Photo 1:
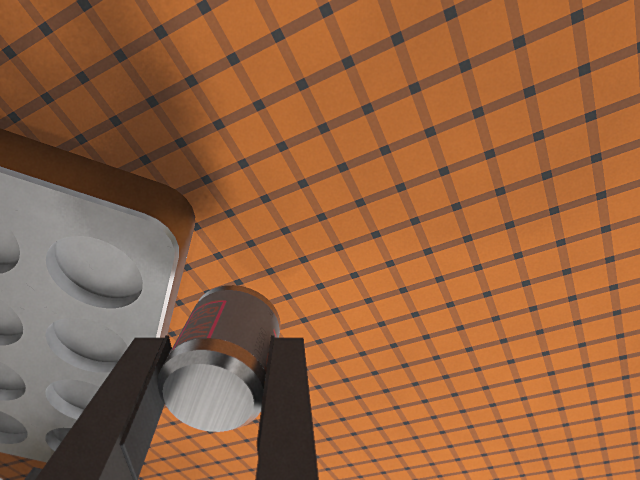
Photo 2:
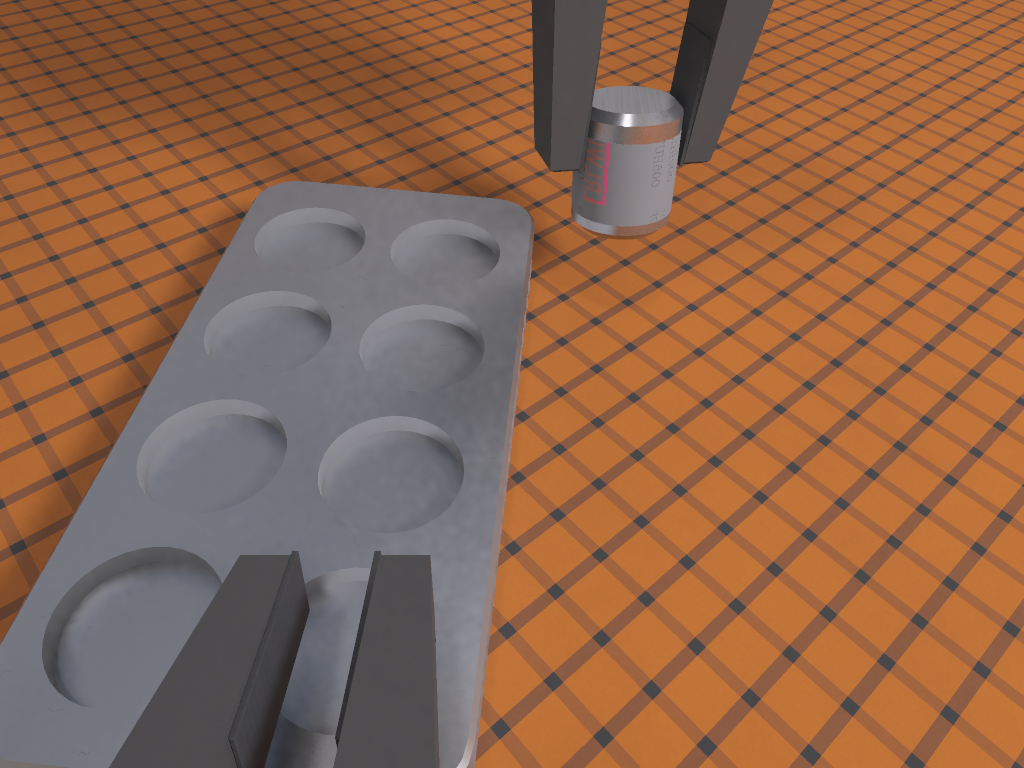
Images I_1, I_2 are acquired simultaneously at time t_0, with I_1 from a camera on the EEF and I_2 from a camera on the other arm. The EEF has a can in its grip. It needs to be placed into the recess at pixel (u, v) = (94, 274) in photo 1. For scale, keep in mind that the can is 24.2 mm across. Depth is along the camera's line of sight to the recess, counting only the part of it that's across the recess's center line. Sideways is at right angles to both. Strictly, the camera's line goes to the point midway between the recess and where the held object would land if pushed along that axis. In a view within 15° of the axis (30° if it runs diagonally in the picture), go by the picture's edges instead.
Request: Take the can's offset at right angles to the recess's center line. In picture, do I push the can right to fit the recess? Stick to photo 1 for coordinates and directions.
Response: No
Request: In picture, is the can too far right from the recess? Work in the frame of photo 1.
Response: Yes
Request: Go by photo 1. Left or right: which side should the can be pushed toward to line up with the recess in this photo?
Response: left
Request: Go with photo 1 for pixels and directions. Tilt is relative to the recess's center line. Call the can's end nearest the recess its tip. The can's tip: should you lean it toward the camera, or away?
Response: toward
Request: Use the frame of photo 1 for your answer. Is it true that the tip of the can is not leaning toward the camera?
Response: Yes
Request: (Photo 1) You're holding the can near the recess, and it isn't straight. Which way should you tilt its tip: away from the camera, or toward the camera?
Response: toward
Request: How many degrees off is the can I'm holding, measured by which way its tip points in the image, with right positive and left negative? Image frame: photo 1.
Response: 5°
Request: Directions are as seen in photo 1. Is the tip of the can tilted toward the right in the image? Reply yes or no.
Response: yes
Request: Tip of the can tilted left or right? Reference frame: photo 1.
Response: Right
